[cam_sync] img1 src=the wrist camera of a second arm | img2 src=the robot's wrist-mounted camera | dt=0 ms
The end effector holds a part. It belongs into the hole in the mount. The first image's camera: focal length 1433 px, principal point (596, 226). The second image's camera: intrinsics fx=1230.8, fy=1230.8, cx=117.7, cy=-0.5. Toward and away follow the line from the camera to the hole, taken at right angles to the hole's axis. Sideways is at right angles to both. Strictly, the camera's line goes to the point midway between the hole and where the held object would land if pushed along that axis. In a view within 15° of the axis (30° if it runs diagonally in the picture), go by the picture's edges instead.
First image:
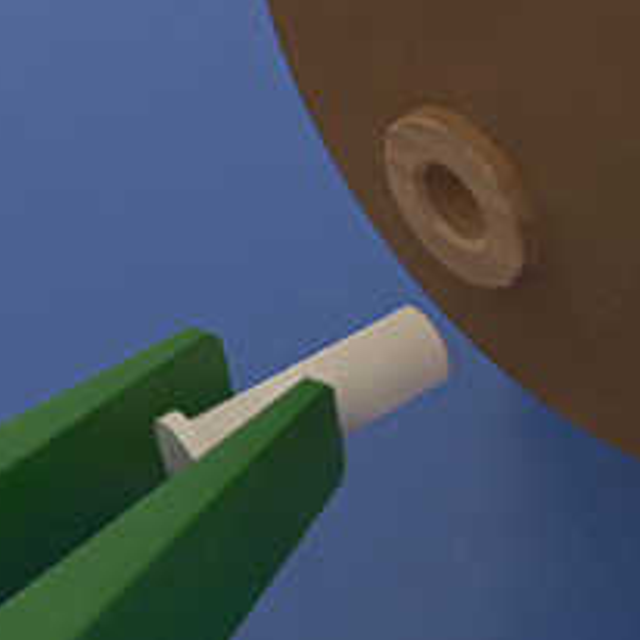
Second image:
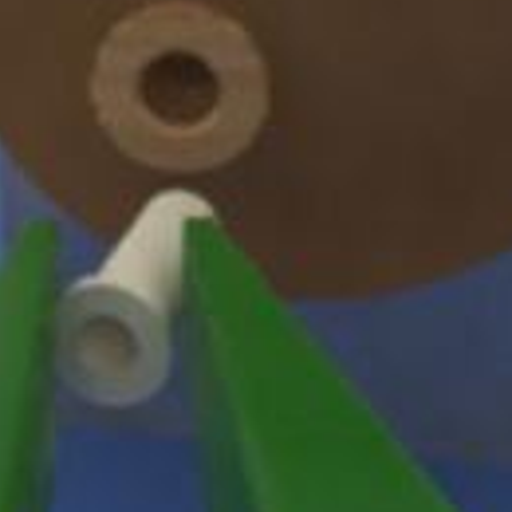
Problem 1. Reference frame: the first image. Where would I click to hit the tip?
(424, 343)

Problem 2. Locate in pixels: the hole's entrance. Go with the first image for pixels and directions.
(449, 206)

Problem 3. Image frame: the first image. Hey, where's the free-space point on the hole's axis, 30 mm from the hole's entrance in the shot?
(242, 351)

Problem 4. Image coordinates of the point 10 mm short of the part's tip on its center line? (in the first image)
(353, 382)

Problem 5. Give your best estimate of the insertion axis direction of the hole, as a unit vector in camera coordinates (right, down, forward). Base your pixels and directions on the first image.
[0.67, -0.51, 0.54]

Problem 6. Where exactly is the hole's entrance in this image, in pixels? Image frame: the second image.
(178, 92)

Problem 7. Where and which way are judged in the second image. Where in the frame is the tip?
(180, 228)

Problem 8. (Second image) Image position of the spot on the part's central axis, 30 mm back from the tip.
(112, 337)

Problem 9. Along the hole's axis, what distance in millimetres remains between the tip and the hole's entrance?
8.2 mm

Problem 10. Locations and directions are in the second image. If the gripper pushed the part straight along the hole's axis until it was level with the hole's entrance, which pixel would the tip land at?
(188, 200)

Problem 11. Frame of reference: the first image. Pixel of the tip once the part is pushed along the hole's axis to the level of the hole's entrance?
(473, 306)

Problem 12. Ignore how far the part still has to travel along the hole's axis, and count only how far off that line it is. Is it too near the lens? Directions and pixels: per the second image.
No

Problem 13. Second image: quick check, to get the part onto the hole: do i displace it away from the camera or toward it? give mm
toward the camera, 14.2 mm

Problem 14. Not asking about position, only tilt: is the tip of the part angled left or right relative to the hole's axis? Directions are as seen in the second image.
Right

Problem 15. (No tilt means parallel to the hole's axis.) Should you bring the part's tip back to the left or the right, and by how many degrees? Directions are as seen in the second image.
The left, 7°

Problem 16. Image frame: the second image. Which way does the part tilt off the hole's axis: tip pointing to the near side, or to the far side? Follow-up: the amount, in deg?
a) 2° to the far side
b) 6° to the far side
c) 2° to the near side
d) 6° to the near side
a

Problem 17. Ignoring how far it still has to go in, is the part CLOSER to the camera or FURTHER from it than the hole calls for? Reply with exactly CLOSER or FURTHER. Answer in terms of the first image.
FURTHER

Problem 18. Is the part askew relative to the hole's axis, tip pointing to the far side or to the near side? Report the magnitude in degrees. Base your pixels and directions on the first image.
Near side, 1°
